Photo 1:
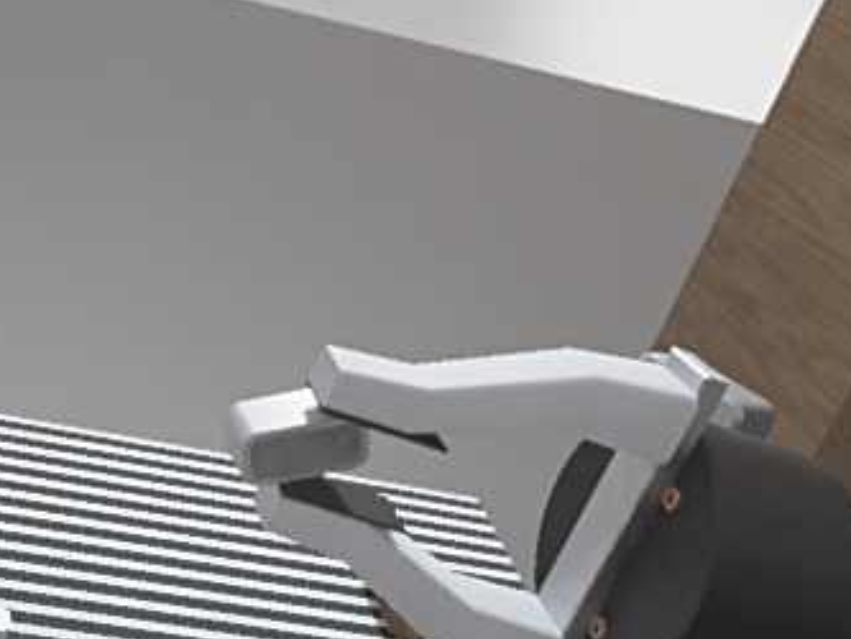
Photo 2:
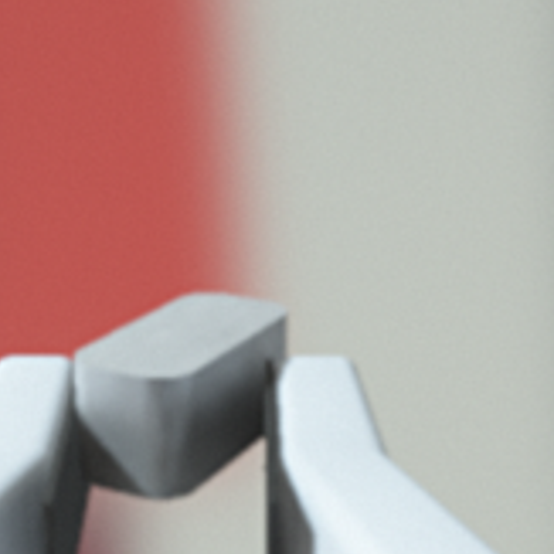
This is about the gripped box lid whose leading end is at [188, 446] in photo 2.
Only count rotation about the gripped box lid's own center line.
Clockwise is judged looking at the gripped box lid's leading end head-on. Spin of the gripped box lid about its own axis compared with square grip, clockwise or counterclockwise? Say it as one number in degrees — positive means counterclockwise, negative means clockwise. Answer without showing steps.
27

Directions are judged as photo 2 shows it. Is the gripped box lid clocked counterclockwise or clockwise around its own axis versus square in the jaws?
clockwise
